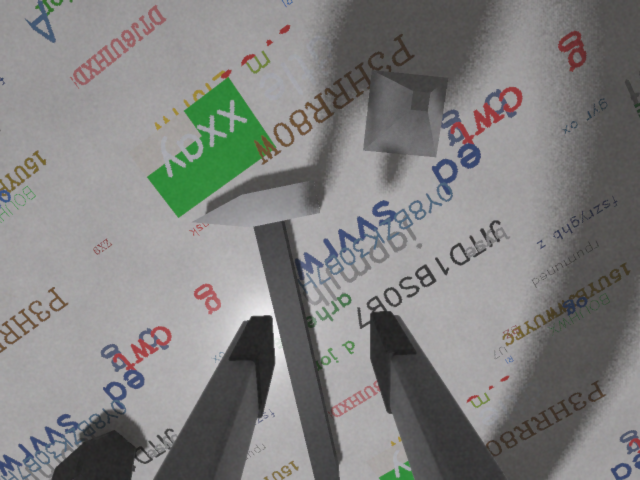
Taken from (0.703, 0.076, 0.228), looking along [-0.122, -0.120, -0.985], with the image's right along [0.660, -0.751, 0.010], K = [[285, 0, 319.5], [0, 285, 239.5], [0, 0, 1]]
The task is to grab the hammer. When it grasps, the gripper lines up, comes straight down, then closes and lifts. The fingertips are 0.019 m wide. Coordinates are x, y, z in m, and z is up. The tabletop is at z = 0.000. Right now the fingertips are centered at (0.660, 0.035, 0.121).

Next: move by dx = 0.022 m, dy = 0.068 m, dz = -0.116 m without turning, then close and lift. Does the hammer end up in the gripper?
No.
